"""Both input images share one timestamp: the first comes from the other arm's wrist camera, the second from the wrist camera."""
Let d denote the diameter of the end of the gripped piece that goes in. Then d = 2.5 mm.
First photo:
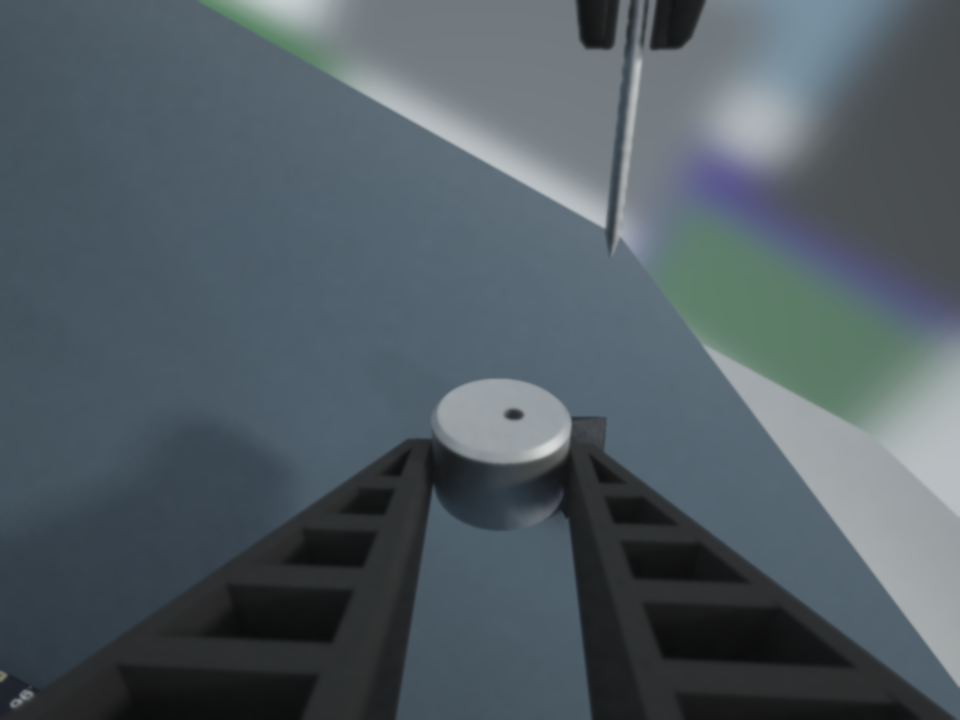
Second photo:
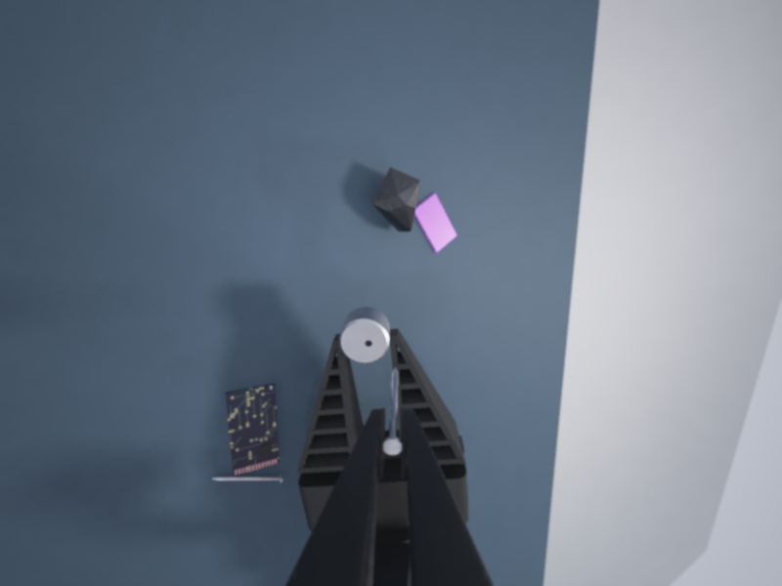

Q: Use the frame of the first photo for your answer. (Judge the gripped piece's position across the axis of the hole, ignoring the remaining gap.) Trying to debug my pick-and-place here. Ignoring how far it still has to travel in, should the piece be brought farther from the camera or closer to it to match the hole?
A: Closer

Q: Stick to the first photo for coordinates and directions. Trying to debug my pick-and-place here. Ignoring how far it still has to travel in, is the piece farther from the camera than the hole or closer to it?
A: Farther

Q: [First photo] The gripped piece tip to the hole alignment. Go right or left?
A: left

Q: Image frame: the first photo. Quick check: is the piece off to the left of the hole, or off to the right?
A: It's off to the right.

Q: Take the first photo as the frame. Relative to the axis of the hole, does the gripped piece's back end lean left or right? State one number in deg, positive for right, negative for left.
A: -1

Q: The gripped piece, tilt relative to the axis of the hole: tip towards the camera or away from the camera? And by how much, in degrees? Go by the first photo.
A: towards, 3°

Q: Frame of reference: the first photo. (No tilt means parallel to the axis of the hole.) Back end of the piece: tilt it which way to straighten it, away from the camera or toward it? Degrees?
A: Toward the camera, 3°
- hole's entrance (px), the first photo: [513, 414]
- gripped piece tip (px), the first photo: [610, 256]
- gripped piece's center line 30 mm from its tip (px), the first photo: [635, 29]
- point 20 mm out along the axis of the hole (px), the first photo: [519, 311]
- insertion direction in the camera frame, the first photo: [-0.01, 0.87, 0.49]
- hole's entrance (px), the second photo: [368, 343]
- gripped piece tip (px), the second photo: [395, 367]
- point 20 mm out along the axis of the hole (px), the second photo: [364, 365]
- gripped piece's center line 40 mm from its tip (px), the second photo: [392, 439]
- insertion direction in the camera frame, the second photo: [0.01, -0.34, 0.94]
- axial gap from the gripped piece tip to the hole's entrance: 28.4 mm
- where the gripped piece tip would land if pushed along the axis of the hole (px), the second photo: [395, 335]
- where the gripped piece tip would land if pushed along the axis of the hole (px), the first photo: [589, 407]
